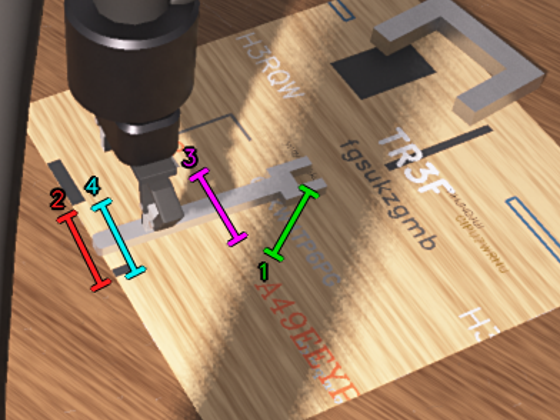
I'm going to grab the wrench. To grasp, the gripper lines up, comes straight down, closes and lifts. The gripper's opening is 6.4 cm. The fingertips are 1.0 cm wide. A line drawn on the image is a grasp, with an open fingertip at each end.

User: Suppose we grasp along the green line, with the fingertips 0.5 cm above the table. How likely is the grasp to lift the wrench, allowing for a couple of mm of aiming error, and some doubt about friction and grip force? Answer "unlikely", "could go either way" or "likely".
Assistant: unlikely
